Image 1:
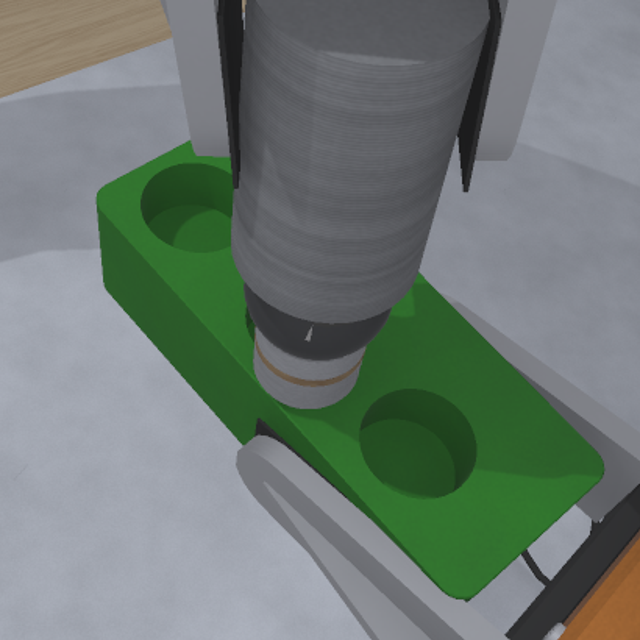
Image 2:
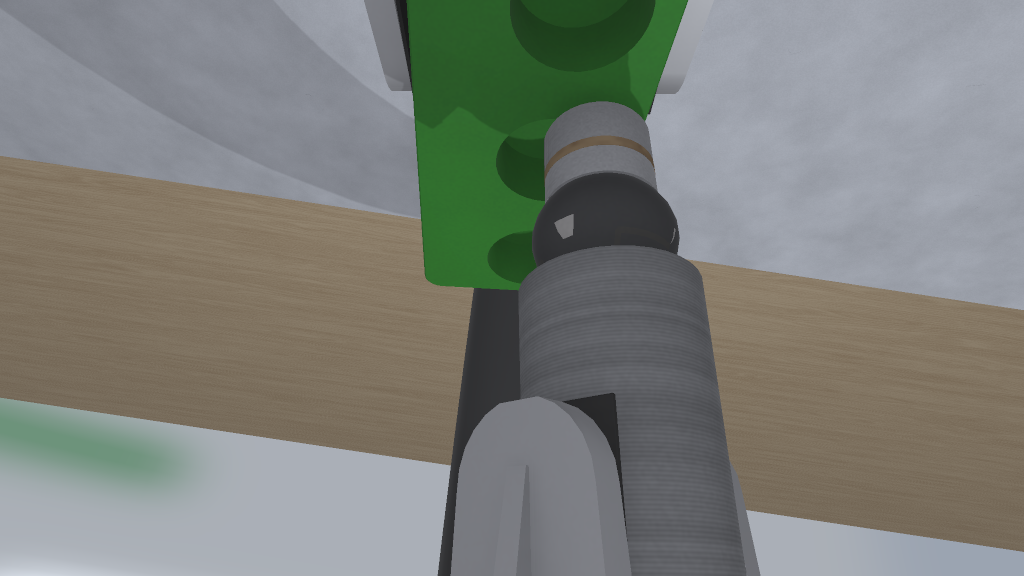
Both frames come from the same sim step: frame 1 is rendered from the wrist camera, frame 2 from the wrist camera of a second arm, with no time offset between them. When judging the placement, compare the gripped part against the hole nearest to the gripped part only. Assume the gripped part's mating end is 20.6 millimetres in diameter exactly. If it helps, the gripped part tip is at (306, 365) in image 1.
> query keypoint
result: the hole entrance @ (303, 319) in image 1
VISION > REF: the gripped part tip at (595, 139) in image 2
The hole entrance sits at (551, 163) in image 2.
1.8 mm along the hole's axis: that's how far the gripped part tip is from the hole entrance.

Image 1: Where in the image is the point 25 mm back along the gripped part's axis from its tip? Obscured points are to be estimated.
(319, 284)
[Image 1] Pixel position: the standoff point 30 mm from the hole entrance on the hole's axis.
(330, 225)
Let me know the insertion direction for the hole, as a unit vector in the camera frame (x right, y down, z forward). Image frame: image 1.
[-0.16, 0.41, 0.90]
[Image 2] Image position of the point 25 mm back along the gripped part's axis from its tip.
(604, 245)
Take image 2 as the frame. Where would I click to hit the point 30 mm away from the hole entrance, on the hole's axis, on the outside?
(556, 279)
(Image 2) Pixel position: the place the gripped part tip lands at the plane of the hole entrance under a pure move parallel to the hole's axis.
(595, 133)
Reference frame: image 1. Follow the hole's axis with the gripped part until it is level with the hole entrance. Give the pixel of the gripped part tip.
(304, 370)
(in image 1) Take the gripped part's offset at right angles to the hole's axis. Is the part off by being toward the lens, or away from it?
Toward the lens, 11.2 mm.
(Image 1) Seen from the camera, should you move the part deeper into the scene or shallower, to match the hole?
Deeper
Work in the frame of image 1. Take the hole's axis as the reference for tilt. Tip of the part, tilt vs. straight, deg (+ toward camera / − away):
2.5°
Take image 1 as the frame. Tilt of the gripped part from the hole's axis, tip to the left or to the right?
Right
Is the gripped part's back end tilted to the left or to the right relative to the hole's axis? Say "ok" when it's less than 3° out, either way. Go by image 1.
Left
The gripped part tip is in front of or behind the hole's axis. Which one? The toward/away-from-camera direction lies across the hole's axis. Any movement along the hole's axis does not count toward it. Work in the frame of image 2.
In front
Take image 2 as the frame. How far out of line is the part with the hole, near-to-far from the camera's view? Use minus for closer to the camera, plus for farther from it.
-6.9 mm
